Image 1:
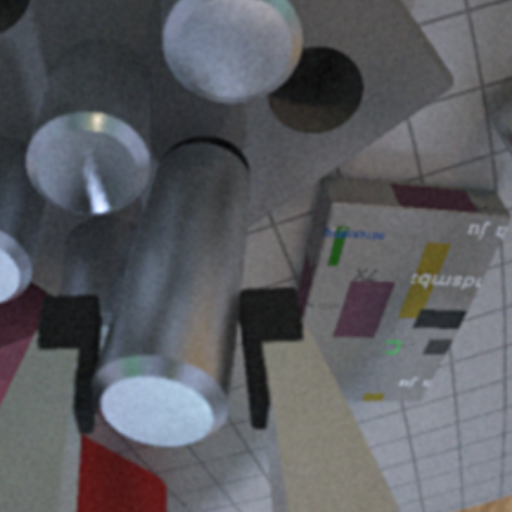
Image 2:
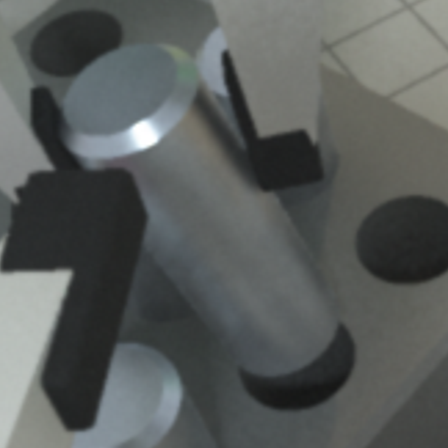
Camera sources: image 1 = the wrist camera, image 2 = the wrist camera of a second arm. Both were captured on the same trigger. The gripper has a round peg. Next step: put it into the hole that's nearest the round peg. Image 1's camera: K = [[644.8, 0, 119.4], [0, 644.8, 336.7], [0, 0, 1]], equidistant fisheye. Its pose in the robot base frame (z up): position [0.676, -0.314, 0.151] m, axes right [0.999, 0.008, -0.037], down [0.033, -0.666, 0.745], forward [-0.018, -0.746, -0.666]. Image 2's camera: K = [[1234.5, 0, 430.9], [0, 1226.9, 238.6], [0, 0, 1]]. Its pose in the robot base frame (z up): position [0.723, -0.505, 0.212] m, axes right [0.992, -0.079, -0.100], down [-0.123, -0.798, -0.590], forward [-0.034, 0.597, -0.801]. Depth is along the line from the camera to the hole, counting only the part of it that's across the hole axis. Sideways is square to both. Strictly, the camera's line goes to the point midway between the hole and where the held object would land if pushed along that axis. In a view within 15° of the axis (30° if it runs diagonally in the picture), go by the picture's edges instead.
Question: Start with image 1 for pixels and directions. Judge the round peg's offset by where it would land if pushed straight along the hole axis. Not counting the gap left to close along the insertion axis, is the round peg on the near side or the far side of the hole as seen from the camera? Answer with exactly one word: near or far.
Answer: near
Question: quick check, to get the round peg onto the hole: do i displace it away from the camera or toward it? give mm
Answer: away from the camera, 3 mm
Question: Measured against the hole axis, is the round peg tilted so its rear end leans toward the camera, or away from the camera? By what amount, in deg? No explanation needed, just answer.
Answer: toward, 3°
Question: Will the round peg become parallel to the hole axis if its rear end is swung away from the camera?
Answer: yes
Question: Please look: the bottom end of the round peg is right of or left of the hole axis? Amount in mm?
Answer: 0 mm
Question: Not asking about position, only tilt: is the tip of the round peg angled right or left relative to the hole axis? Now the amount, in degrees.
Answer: right, 9°
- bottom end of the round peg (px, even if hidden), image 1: (203, 180)
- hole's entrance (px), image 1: (203, 175)
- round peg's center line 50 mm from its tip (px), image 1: (168, 355)
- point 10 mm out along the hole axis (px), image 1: (206, 202)
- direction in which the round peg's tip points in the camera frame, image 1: [0.20, -0.72, 0.67]
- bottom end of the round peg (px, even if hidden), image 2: (287, 329)
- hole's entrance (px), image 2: (297, 358)
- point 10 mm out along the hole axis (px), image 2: (285, 328)
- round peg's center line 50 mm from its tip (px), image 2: (157, 143)
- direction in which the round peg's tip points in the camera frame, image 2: [0.27, 0.58, 0.77]
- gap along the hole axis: 6 mm
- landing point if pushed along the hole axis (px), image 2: (293, 346)
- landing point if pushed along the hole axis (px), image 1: (202, 165)
